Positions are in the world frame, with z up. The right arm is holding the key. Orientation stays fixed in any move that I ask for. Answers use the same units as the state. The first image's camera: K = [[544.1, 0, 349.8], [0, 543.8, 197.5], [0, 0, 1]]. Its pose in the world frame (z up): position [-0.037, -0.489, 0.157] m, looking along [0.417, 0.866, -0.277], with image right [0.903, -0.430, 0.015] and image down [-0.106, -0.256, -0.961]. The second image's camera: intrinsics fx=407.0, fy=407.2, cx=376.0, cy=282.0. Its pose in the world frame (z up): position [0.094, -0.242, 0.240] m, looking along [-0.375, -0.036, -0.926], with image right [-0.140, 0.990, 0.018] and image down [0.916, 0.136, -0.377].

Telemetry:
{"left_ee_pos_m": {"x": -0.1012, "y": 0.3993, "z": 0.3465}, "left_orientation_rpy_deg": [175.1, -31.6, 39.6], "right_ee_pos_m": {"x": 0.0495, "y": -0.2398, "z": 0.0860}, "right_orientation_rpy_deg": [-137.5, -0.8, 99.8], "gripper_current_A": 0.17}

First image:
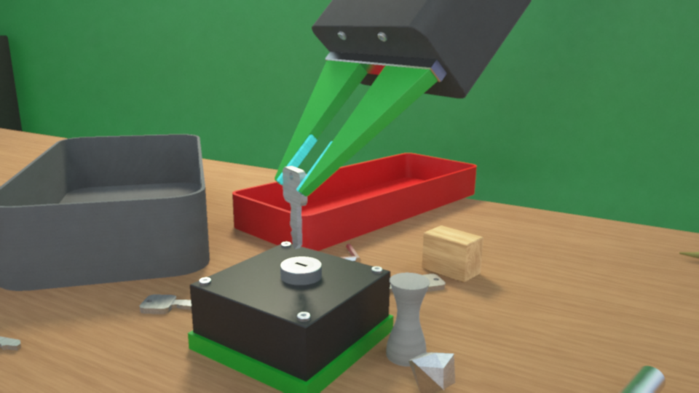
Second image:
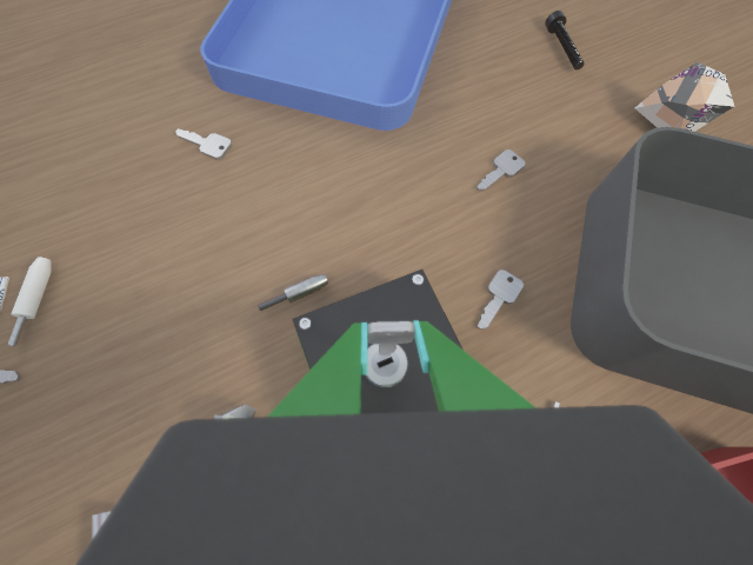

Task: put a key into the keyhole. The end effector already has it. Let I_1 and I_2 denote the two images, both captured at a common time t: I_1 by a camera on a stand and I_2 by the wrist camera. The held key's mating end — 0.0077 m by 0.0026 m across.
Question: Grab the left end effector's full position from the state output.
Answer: {"x": -0.1012, "y": 0.3993, "z": 0.3465}
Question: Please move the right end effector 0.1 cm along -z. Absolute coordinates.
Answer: {"x": 0.0495, "y": -0.2398, "z": 0.0850}
